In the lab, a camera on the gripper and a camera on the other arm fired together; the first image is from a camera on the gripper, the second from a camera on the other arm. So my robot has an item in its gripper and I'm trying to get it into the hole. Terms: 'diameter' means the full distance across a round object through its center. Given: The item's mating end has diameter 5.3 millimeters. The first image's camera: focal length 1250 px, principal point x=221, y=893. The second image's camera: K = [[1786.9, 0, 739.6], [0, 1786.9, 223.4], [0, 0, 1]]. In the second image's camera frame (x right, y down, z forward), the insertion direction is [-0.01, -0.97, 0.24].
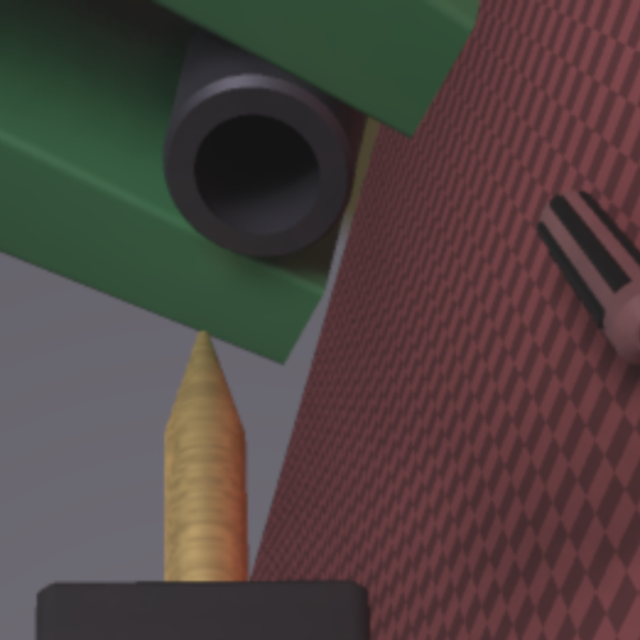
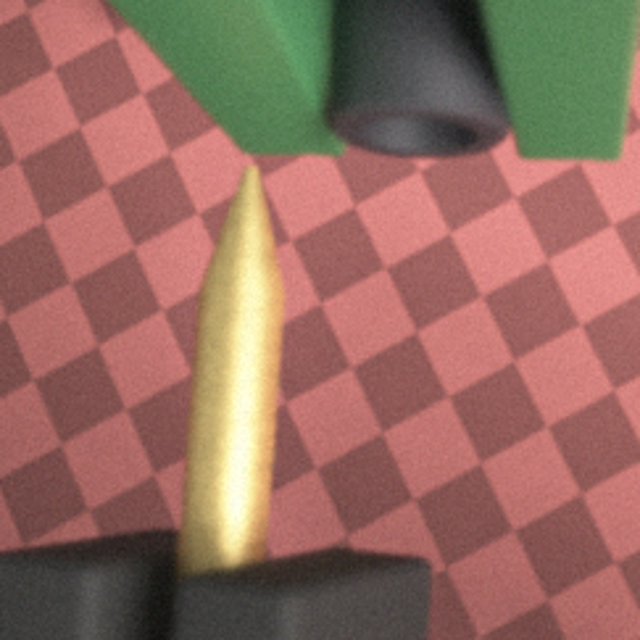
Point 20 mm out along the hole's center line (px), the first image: x=207, y=428
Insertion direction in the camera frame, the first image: [0.14, -0.90, 0.40]
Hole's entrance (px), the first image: x=256, y=176
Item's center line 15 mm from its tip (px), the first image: x=205, y=531
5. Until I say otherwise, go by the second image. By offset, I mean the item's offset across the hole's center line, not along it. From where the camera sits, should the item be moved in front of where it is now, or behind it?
in front
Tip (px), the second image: x=251, y=167
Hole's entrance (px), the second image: x=419, y=135
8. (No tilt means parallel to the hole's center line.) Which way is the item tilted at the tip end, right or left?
Right
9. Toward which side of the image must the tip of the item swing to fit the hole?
Left
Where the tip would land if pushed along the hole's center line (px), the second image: x=253, y=139
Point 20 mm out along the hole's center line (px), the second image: x=409, y=445
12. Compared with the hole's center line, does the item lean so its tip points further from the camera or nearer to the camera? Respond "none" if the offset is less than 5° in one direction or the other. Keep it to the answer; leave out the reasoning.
Nearer
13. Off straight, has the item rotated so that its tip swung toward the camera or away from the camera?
Toward the camera
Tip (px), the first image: x=203, y=335
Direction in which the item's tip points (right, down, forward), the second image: [0.06, -1.00, 0.05]
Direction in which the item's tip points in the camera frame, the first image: [-0.01, -0.96, 0.29]
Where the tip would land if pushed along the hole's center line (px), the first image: x=207, y=315
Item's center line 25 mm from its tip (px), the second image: x=221, y=557
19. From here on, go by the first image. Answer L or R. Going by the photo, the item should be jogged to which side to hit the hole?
R
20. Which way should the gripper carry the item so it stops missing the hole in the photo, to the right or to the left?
It should carry it to the right.
